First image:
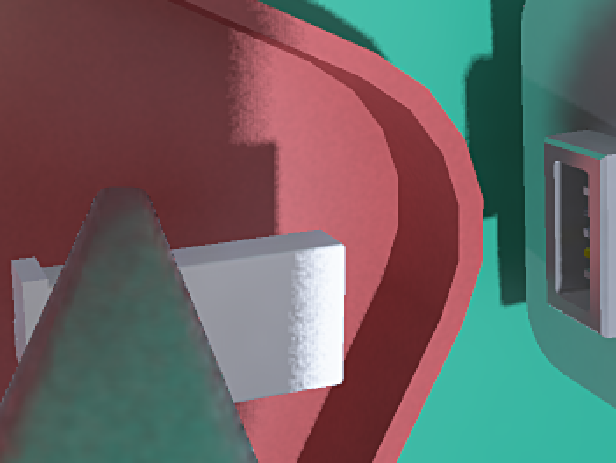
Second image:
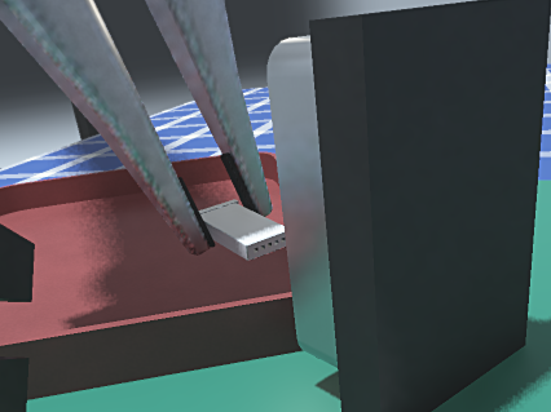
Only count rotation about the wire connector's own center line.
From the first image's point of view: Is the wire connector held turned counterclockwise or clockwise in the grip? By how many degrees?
Counterclockwise, 11°

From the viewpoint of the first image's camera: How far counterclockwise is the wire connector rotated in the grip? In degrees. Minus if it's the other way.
11

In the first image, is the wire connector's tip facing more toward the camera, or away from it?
Away
